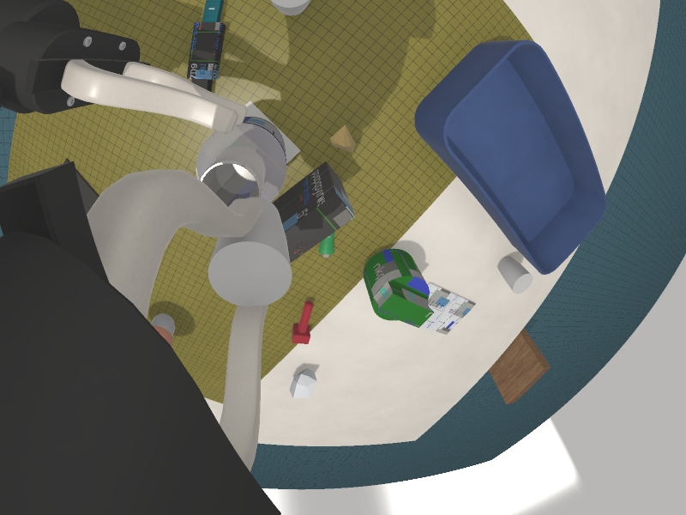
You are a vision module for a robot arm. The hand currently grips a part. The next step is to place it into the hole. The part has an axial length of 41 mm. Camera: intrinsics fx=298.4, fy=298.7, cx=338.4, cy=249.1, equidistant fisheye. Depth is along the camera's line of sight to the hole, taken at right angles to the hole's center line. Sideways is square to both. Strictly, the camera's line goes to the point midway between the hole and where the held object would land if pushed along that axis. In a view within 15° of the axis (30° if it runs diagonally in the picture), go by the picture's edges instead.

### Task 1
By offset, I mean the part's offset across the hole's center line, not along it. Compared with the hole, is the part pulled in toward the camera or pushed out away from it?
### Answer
Pushed out
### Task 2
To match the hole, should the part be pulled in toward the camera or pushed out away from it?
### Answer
Pulled in
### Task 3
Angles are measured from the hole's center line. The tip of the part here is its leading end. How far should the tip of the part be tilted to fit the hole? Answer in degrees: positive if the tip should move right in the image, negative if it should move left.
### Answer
+2.3°
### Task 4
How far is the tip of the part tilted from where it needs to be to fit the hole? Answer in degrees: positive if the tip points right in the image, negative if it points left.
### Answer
-2.3°
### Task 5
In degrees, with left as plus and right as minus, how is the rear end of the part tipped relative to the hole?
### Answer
-2.3°
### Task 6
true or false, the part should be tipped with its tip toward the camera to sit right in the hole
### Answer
false
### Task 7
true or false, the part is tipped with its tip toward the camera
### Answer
true
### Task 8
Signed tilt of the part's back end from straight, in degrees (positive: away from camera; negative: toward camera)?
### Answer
+5.0°
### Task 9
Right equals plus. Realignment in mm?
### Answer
-16 mm
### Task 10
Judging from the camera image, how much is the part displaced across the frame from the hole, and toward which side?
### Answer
16 mm toward the right
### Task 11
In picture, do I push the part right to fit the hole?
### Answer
No
